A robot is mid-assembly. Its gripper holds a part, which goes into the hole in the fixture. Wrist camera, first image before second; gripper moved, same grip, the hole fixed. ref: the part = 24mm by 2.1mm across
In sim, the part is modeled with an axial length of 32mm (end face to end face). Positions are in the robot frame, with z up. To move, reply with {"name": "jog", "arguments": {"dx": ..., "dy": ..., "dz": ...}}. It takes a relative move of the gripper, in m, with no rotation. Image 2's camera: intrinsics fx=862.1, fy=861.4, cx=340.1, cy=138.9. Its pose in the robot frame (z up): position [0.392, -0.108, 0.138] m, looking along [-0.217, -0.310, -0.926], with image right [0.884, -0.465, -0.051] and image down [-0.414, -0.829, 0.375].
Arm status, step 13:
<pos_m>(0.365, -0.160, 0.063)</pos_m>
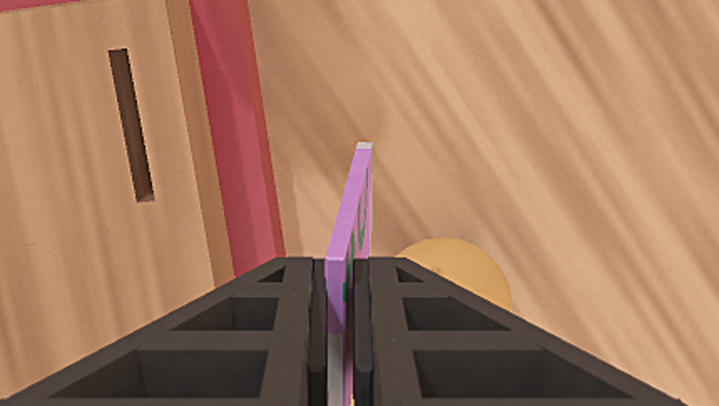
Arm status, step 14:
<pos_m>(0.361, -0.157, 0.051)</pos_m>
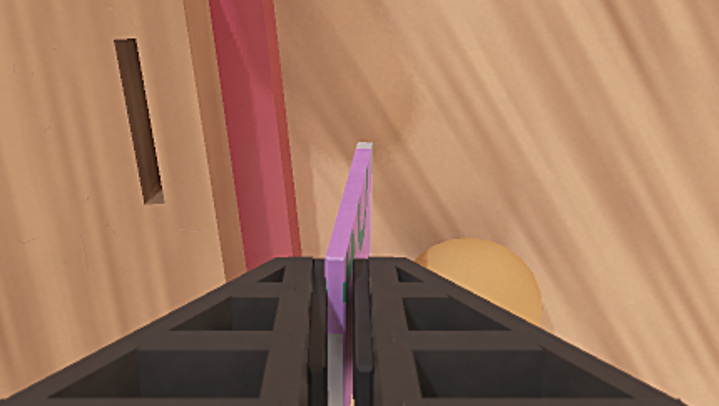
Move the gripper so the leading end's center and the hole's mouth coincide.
{"name": "jog", "arguments": {"dx": -0.022, "dy": 0.027, "dz": 0.000}}

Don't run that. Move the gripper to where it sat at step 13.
{"name": "jog", "arguments": {"dx": 0.004, "dy": -0.003, "dz": 0.012}}
